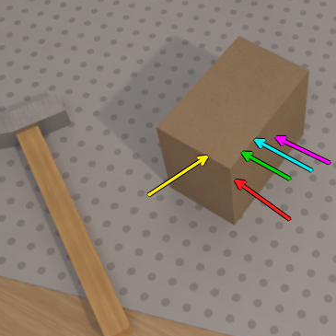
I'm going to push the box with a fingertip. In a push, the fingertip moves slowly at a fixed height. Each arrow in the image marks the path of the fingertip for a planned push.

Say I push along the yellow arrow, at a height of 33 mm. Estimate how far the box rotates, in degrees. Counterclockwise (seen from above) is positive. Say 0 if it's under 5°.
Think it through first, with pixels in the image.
The push goes from (148, 194) to (206, 156).
In the image, it goes mostly right.
The center of mass is at (236, 131). Projected to the push's height, it's at (237, 137).
The push's line passes through the center of mass.
Pushing right, through the center of mass, slides it with almost no turn.
Answer: 0
